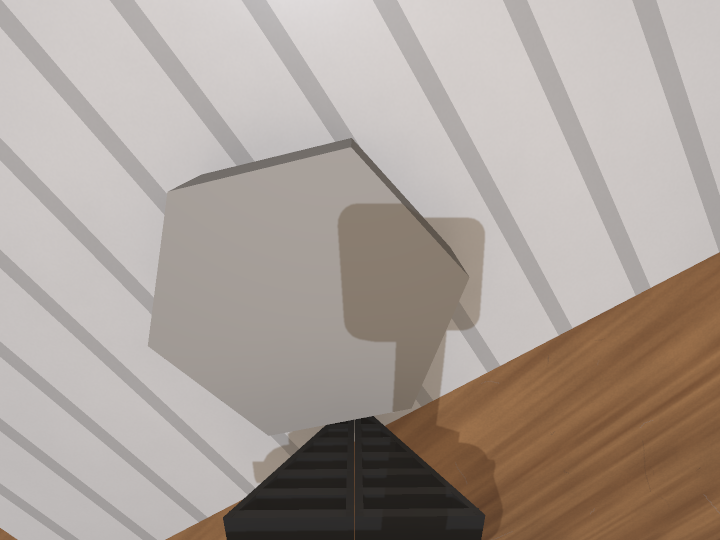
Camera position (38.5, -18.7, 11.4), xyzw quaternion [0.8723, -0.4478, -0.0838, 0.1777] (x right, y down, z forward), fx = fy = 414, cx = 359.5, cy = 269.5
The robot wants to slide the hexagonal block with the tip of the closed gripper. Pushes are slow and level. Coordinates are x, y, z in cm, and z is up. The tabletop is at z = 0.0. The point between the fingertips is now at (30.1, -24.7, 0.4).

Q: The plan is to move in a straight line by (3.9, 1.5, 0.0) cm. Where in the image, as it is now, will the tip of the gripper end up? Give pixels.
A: (388, 323)

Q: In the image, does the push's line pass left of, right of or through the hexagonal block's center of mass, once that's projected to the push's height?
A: Right of it

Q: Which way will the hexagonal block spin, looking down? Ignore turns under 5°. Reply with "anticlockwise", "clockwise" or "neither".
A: anticlockwise

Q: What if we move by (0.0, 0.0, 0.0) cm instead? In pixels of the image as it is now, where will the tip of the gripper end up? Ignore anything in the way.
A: (353, 428)

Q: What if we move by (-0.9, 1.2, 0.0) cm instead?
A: (311, 429)
